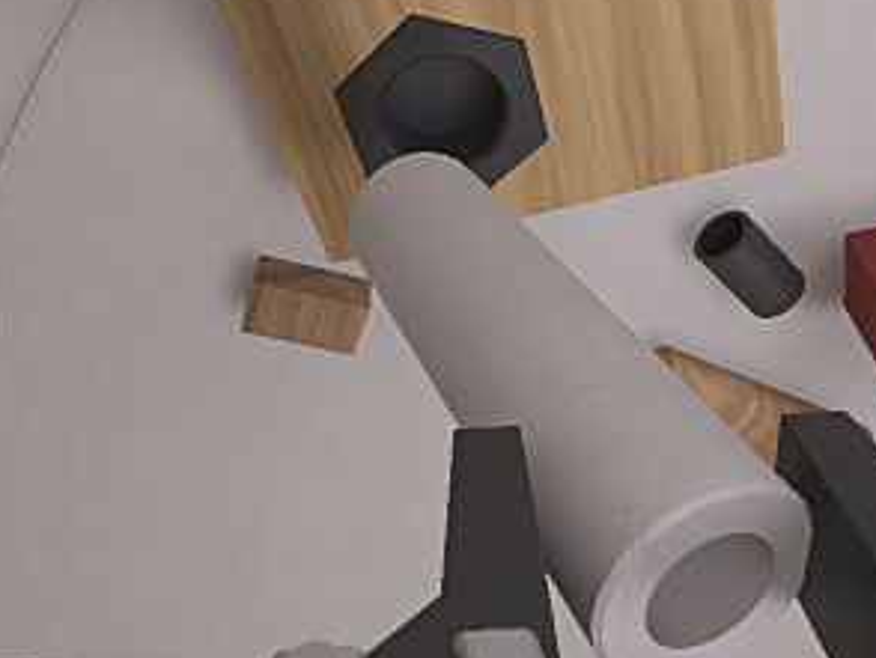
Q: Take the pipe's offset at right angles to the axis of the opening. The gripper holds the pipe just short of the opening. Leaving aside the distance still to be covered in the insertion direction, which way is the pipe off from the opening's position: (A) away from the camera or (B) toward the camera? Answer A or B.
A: B
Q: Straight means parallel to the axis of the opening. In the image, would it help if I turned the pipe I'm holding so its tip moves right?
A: Yes
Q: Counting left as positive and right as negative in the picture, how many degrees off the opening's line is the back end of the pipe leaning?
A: -18.6°
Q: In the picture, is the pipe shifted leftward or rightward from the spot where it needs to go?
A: It's shifted leftward.
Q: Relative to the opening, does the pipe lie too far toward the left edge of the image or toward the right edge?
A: It lies too far toward the left edge.
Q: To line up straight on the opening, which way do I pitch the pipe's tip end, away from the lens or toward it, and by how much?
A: Toward the lens, 8.6°
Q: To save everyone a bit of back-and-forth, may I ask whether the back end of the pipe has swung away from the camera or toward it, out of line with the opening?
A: Toward
